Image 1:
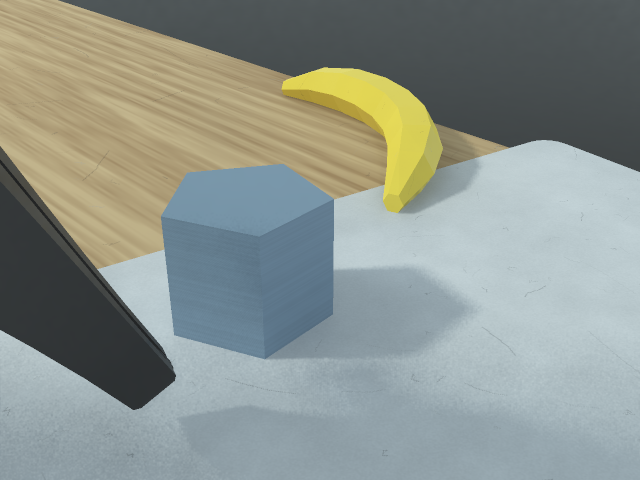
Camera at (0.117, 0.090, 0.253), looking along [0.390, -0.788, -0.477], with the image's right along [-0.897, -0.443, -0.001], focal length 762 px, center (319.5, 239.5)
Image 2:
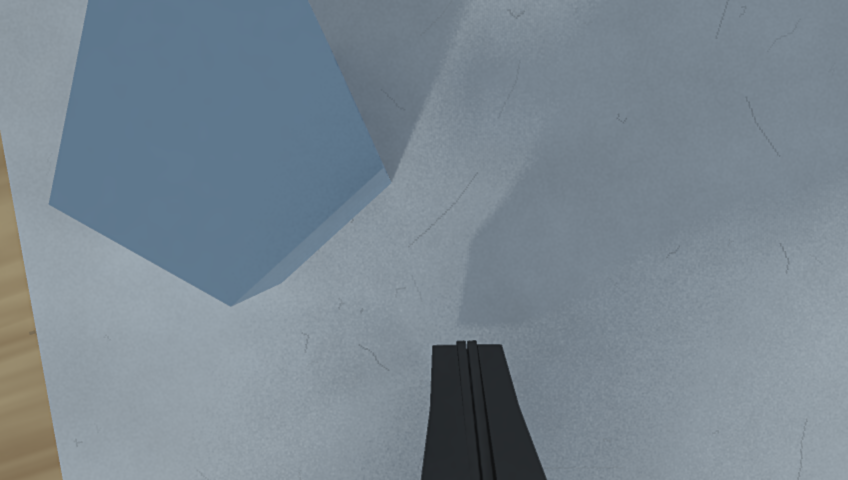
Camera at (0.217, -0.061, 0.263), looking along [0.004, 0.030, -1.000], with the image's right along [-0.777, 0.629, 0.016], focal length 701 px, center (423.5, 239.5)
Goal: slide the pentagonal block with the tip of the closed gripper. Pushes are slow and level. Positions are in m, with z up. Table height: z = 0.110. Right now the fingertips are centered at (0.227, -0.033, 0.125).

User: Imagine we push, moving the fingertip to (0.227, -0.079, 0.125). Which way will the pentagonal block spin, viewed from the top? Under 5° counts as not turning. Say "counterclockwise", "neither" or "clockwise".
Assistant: counterclockwise

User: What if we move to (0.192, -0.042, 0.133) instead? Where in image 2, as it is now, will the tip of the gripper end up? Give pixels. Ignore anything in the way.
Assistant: (580, 214)
